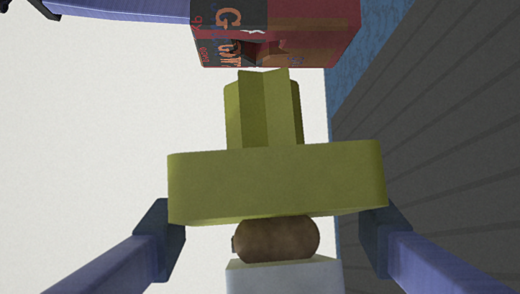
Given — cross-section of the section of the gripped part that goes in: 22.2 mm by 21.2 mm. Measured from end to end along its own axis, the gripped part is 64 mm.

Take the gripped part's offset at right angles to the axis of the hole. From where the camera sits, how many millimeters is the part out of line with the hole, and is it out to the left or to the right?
1.1 mm, to the right
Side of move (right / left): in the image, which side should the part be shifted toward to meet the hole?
Left
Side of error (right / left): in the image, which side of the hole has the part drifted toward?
Right
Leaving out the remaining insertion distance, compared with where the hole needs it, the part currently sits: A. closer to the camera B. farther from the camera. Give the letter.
A
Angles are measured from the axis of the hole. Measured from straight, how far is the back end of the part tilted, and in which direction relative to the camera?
4°, toward the camera
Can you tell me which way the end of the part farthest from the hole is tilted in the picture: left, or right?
Right
